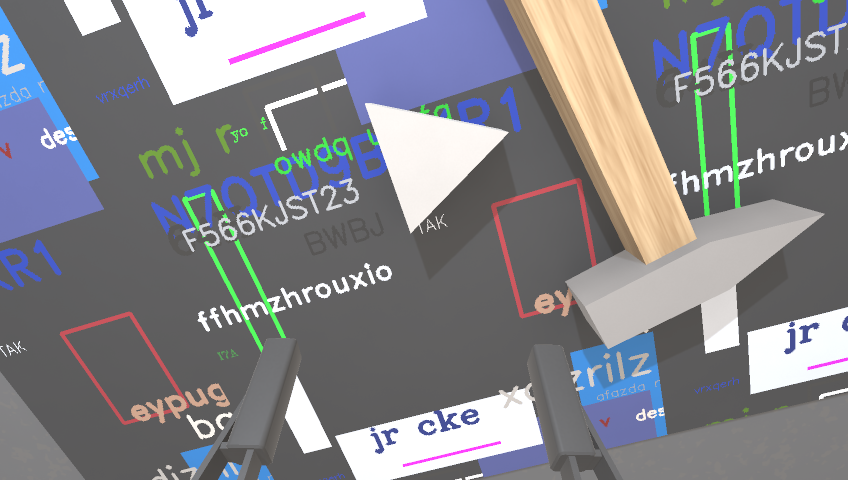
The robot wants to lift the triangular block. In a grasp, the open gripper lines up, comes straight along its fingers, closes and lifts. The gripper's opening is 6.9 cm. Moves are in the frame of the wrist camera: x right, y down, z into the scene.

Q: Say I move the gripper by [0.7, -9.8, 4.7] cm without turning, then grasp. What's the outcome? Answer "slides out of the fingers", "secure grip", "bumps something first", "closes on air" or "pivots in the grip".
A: closes on air

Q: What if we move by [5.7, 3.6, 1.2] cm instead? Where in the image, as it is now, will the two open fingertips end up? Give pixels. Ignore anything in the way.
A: [483, 448] and [691, 453]

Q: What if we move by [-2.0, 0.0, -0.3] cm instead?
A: [226, 351] and [462, 357]
